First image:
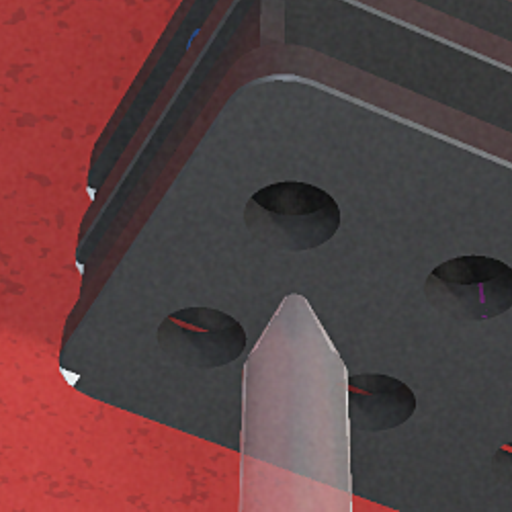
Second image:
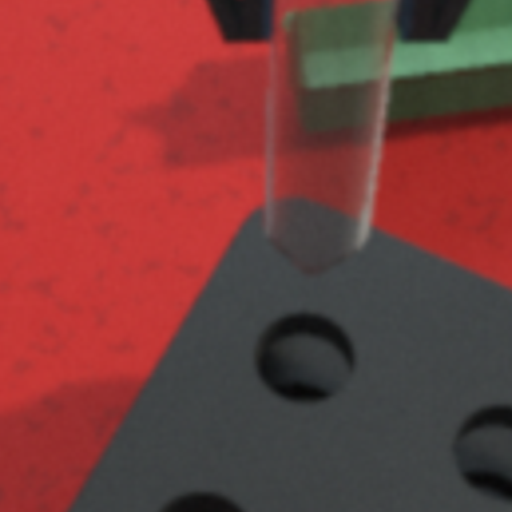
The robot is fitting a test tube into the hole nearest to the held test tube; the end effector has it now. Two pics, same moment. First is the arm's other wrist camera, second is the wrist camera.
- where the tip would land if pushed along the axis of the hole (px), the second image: (306, 333)
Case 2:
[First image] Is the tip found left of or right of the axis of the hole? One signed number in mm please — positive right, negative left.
0.3
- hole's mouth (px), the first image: (291, 216)
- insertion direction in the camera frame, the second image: [0.00, 0.53, 0.85]
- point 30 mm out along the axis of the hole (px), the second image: (317, 210)
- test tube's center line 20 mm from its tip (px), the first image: (295, 473)
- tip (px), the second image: (312, 265)
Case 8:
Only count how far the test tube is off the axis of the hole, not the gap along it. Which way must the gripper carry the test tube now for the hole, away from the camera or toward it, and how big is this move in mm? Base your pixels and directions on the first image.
Away from the camera, 2.7 mm.
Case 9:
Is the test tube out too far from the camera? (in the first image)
No
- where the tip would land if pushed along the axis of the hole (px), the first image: (294, 198)
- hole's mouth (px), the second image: (304, 357)
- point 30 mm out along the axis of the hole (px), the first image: (291, 448)
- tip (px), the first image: (294, 302)
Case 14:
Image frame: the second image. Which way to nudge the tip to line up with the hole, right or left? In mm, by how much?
0.0 mm
